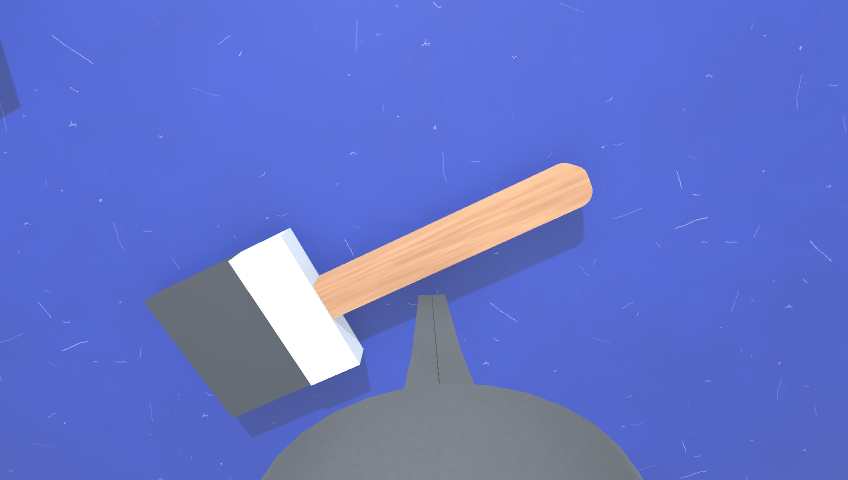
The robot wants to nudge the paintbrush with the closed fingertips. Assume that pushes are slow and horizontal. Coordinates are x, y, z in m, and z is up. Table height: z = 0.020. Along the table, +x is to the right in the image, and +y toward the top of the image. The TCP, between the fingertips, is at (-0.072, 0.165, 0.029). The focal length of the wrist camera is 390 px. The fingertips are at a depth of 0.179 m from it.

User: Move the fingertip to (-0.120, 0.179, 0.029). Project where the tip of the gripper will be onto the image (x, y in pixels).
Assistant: (325, 276)

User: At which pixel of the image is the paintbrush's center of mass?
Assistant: (322, 298)

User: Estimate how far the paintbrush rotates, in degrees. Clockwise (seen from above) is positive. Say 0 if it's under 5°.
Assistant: -20
